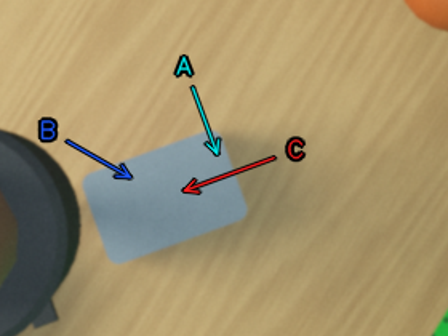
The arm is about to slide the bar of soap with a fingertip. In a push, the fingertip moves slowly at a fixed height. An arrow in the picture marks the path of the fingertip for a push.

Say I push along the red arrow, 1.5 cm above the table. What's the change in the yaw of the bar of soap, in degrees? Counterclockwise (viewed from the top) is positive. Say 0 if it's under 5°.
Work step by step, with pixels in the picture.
The push goes from (274, 157) to (184, 190).
In the picture, it goes mostly left.
The center of mass is at (164, 196).
The push's line passes through the center of mass.
Pushing left, through the center of mass, slides it with almost no turn.
Answer: 0
